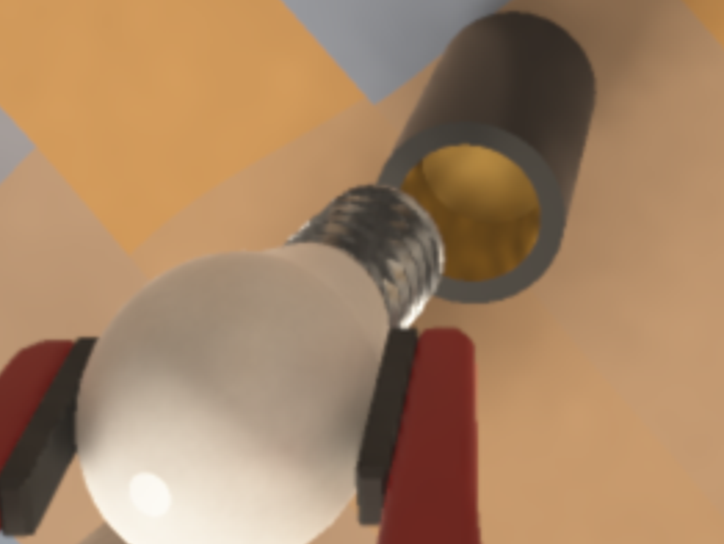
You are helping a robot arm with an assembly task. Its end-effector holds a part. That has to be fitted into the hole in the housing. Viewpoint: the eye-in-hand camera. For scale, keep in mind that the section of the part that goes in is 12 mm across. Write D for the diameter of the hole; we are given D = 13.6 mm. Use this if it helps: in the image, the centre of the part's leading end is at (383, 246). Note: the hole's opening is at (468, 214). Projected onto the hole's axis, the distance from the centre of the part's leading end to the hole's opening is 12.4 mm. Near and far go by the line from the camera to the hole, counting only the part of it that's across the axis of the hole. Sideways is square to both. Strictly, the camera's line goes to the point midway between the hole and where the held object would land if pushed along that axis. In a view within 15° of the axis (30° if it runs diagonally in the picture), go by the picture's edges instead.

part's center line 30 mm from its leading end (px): (197, 444)
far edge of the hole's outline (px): (442, 275)
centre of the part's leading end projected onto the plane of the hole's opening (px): (412, 183)
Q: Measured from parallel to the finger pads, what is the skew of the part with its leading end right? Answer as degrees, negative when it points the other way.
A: 17
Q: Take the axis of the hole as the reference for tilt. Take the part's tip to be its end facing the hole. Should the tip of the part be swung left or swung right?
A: It should be swung left.
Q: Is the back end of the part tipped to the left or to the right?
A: left
